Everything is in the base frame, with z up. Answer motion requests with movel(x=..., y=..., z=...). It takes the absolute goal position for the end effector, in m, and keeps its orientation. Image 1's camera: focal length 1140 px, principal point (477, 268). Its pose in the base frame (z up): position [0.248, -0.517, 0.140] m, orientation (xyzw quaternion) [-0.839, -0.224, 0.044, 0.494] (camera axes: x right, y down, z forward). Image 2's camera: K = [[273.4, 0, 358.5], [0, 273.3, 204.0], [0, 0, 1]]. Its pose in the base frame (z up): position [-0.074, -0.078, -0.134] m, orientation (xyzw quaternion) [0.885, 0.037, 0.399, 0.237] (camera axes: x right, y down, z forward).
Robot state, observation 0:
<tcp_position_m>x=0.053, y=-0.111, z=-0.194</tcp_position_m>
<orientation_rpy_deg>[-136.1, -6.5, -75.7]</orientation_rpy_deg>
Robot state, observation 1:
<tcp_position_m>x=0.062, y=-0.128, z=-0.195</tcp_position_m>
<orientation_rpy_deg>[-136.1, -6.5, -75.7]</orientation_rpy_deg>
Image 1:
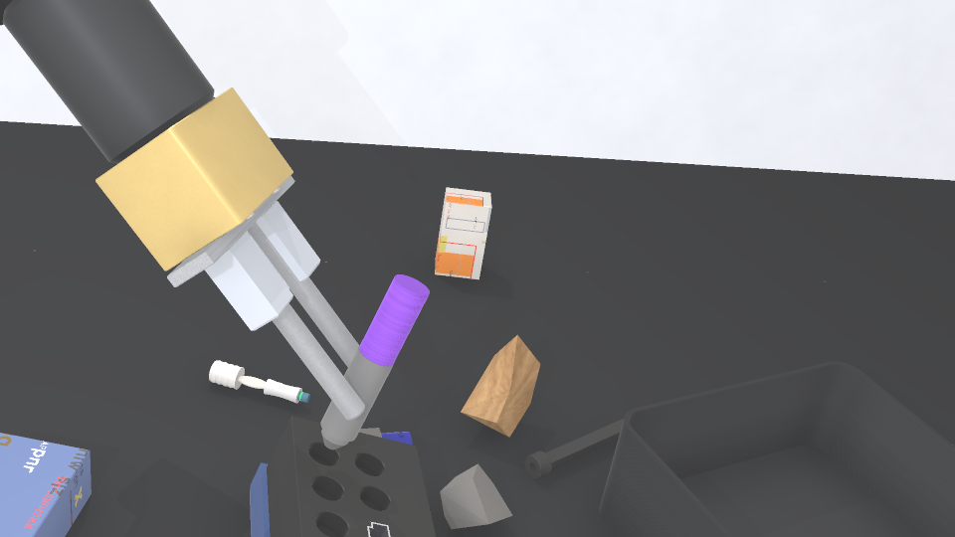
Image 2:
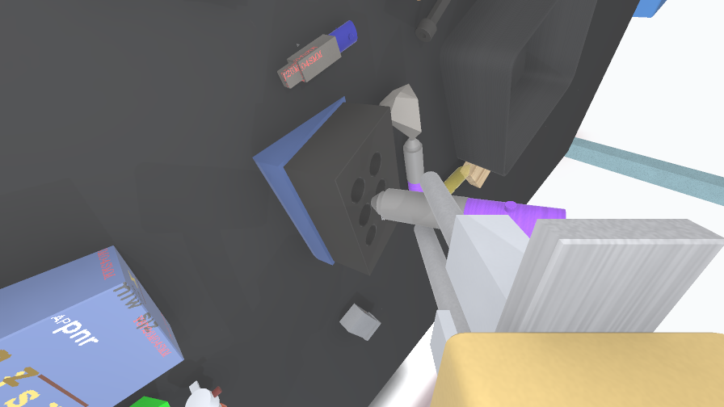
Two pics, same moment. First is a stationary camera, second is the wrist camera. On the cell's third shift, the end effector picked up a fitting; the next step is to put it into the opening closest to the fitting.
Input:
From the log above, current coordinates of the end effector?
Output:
x=0.062, y=-0.128, z=-0.195

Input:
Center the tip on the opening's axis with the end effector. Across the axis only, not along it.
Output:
movel(x=0.060, y=-0.123, z=-0.195)

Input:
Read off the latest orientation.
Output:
[-136.1, -6.5, -75.7]
